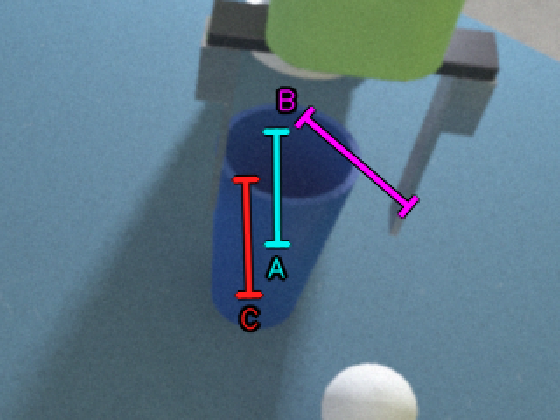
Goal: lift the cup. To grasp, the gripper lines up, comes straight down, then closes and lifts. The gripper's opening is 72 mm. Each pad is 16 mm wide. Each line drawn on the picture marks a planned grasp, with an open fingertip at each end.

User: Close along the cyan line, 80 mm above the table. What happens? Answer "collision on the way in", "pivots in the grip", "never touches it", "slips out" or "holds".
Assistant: holds
